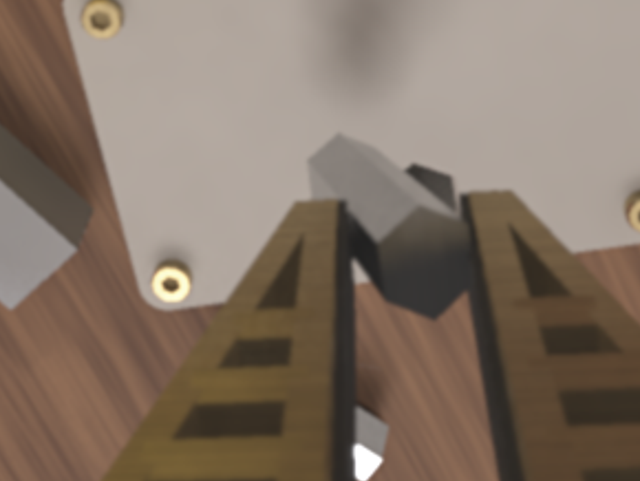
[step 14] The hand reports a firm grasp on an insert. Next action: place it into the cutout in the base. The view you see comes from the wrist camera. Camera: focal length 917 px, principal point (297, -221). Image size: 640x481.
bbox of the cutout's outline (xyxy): [384, 166, 457, 233]

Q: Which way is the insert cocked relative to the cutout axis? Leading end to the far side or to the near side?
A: far side

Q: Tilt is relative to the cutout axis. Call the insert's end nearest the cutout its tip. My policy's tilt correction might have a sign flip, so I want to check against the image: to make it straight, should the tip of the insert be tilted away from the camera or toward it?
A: The tip should be tilted toward the camera.
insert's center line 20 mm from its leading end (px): (388, 221)

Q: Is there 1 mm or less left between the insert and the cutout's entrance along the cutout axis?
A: no
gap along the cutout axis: 9 mm

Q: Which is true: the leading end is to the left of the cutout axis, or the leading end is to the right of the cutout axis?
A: left
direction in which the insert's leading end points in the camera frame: [-0.20, 0.16, 0.97]
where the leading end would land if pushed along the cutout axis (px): (344, 136)

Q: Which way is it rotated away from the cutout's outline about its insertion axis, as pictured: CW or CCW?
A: CW

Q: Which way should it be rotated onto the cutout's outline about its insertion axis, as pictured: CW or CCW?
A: CCW
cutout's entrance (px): (421, 200)

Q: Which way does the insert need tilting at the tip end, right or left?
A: Right

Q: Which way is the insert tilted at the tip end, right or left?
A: Left
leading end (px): (343, 174)

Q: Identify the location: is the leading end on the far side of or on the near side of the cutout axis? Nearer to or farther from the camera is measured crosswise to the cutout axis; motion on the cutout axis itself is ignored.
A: near side
